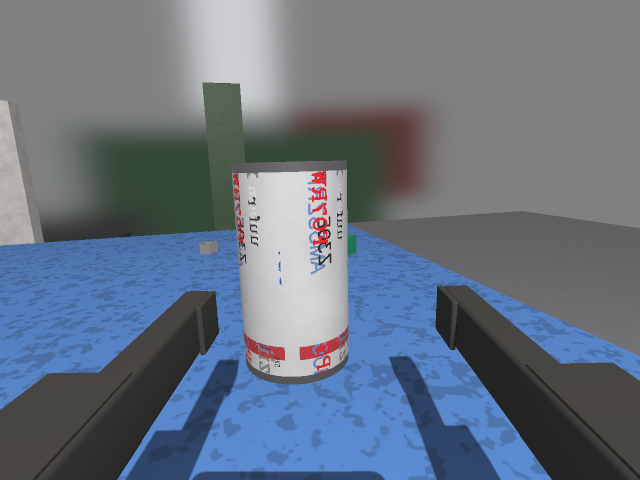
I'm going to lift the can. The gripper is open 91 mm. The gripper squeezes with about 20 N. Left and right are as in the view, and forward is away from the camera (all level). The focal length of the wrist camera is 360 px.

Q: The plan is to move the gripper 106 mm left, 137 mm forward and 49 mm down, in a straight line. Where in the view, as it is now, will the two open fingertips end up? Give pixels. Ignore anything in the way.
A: (140, 303) and (250, 301)

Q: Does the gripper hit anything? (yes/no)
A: yes
